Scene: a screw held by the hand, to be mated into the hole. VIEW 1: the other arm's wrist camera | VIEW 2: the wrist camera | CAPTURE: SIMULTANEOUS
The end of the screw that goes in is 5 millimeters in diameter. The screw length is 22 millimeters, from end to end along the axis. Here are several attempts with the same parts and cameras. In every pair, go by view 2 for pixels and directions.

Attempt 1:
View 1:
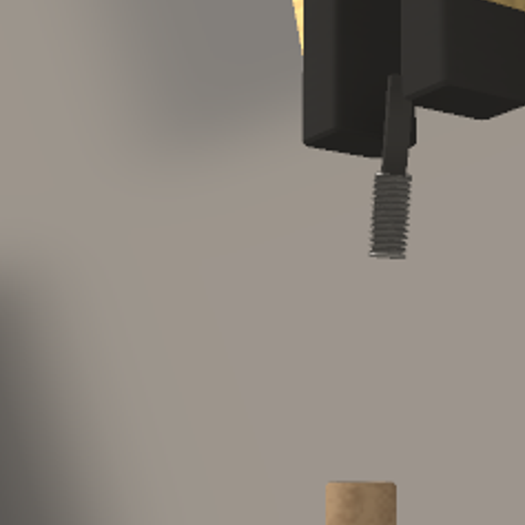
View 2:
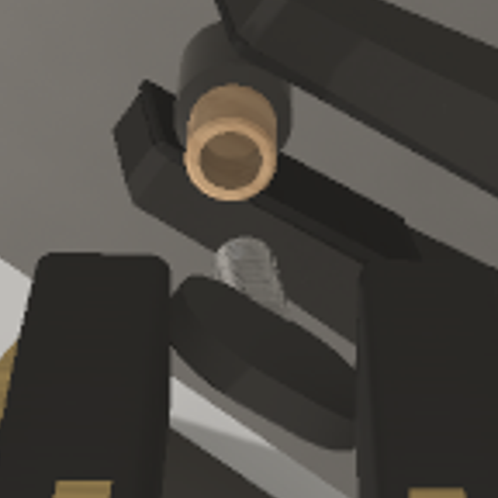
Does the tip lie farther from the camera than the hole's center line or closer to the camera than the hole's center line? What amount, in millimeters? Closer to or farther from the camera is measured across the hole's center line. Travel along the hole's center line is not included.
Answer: Closer, 2.9 mm

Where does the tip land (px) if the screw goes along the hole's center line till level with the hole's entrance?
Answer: [248, 132]

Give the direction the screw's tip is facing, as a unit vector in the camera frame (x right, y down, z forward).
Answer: [-0.12, -0.38, 0.92]

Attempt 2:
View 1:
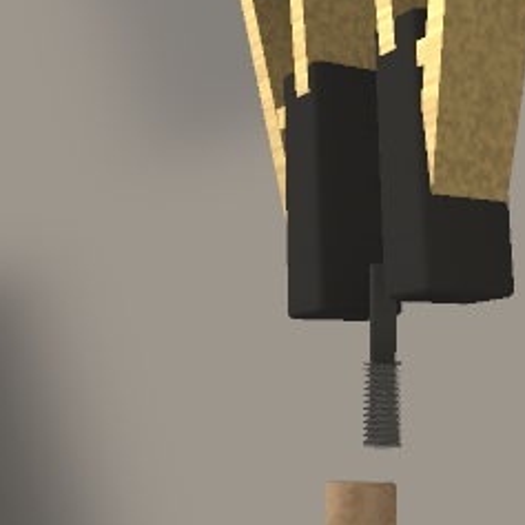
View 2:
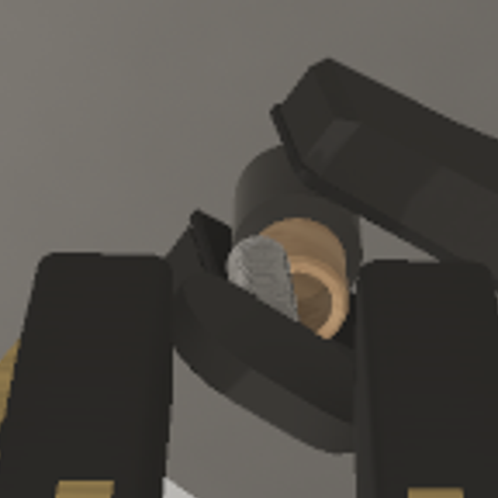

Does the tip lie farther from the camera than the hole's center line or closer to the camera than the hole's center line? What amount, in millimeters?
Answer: Closer, 5.5 mm

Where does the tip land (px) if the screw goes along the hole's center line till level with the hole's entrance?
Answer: [258, 242]

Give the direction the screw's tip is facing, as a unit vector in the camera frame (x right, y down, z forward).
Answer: [-0.05, -0.39, 0.92]

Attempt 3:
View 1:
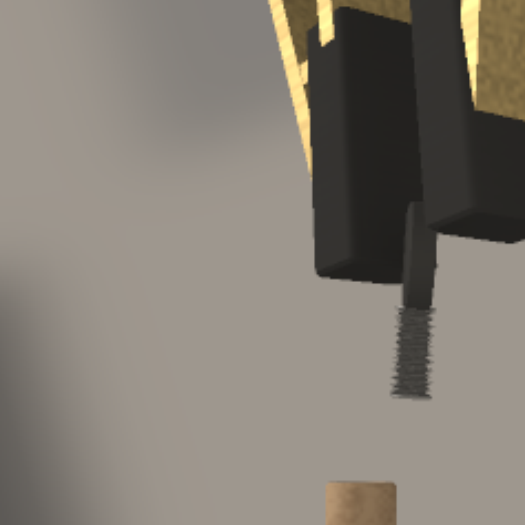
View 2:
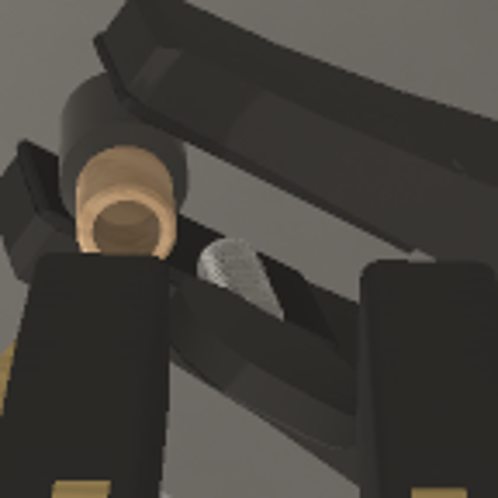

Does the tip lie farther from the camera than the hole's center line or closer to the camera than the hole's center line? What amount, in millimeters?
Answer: Closer, 0.9 mm

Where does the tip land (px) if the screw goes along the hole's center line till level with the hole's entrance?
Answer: [219, 212]

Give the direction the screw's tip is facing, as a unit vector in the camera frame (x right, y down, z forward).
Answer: [-0.19, -0.38, 0.90]

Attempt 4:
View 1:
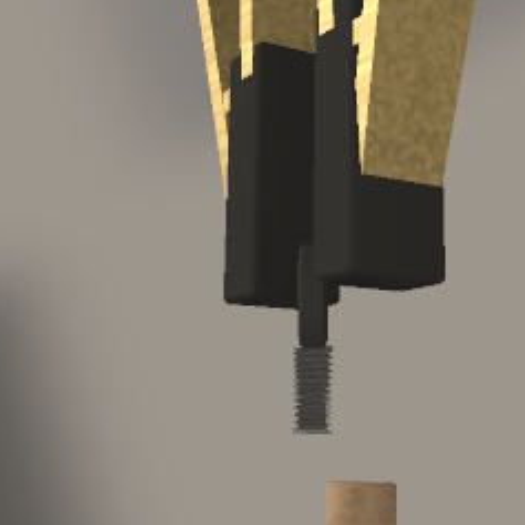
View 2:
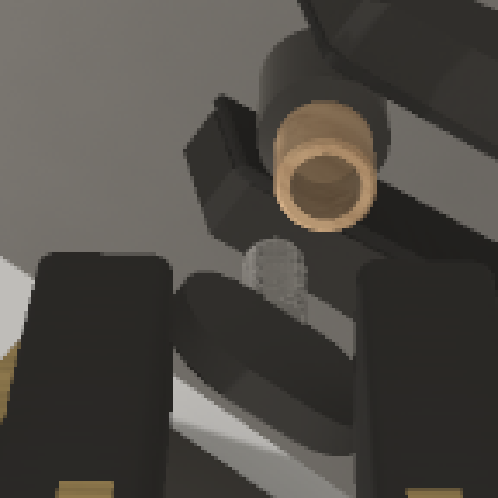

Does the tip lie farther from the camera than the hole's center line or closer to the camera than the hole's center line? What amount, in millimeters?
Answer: Farther, 4.1 mm

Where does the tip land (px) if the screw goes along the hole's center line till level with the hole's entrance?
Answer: [274, 234]

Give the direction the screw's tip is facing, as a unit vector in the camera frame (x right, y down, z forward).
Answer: [0.02, -0.38, 0.93]

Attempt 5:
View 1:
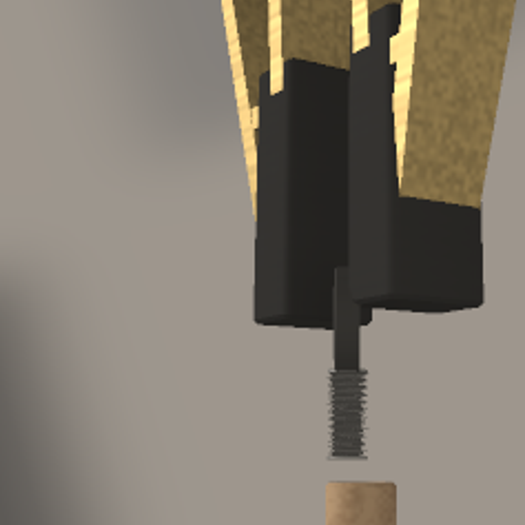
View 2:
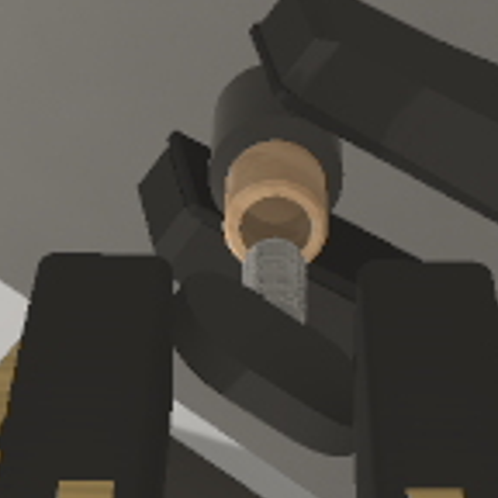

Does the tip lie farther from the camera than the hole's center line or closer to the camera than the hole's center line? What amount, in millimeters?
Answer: Farther, 1.9 mm

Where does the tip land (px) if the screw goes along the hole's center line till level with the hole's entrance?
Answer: [274, 250]

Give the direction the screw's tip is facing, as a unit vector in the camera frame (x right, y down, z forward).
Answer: [0.02, -0.38, 0.93]
